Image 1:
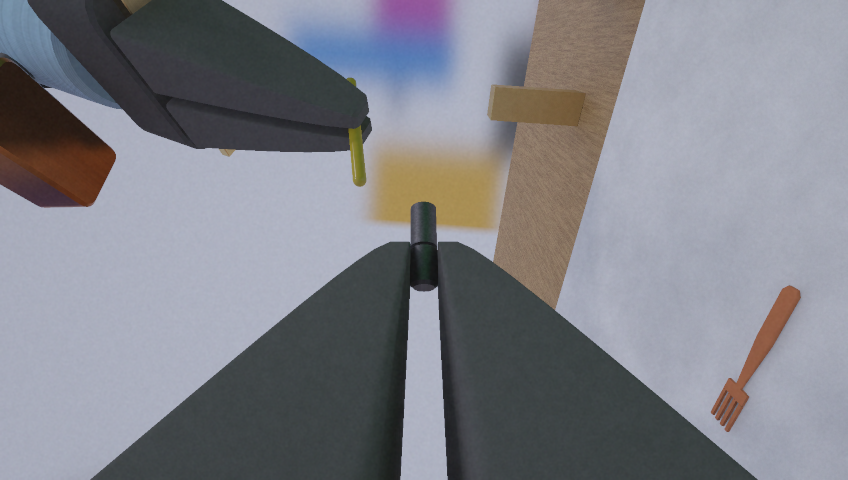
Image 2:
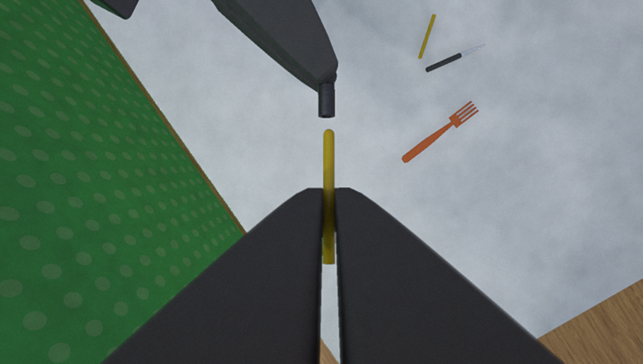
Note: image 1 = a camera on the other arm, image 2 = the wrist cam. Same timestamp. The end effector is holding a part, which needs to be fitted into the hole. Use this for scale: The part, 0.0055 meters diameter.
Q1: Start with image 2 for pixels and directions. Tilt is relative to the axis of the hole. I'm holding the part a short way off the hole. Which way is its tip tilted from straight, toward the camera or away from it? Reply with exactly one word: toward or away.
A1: away
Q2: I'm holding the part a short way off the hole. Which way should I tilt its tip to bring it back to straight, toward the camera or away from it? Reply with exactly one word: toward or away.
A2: toward
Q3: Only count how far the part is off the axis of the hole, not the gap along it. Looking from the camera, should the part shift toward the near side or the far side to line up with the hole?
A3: Far side
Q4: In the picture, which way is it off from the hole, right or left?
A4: right
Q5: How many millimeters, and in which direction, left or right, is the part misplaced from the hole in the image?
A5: 1.1 mm, right
